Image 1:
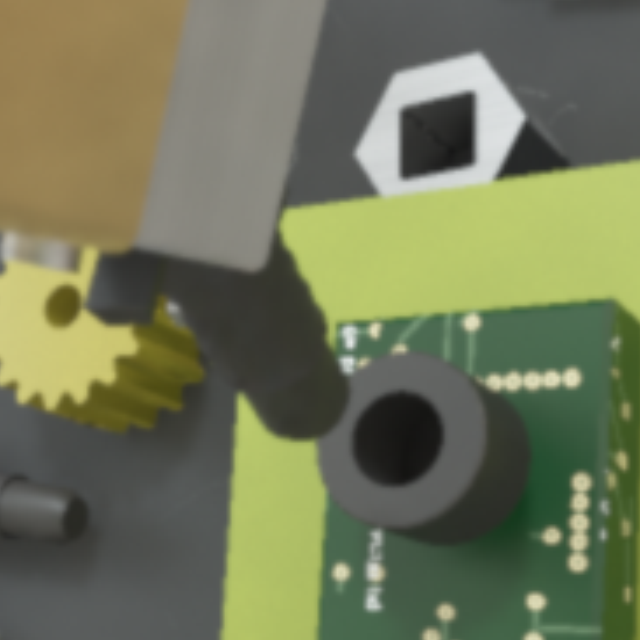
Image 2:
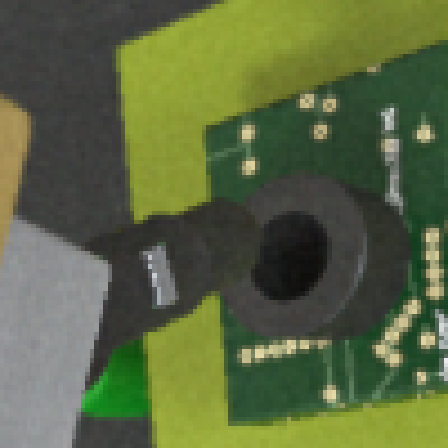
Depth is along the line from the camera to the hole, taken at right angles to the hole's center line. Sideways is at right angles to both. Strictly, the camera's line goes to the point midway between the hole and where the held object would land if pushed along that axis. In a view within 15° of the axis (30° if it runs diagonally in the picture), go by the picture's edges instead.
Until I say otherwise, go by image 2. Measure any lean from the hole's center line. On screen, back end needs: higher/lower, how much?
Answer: Higher, 19°
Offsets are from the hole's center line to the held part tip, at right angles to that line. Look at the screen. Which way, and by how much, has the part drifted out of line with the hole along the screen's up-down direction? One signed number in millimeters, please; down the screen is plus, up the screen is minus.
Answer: -1 mm
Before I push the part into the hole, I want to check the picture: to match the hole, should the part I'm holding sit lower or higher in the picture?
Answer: lower
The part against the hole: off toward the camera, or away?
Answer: toward the camera
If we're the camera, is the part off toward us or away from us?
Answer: toward us
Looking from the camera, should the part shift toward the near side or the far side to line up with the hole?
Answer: Far side
